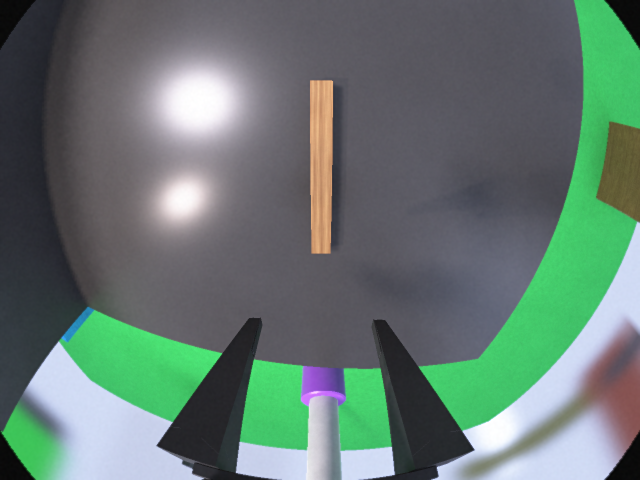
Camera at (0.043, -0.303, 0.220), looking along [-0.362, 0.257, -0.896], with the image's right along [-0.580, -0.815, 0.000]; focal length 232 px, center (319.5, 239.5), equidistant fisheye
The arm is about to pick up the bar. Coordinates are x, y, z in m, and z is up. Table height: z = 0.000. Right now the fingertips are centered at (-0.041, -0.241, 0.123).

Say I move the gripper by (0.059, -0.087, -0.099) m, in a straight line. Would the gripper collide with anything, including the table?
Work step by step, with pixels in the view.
Path of the gripper's tip: (317, 323) to (361, 142)
Height above the table: 0.123 m to 0.024 m
Nothing is in the way.
Answer: No.

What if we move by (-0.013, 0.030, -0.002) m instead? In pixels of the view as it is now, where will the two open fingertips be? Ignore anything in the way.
(245, 344) and (341, 348)

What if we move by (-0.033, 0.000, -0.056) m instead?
(300, 296) and (377, 296)
